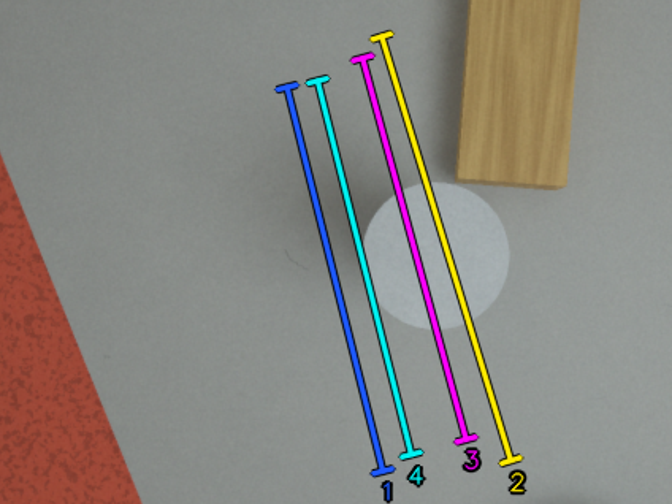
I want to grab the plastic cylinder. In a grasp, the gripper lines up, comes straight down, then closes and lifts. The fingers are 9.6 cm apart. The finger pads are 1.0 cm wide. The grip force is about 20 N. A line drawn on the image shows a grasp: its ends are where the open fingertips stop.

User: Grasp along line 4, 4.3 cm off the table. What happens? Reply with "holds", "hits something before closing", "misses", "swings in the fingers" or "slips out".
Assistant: slips out
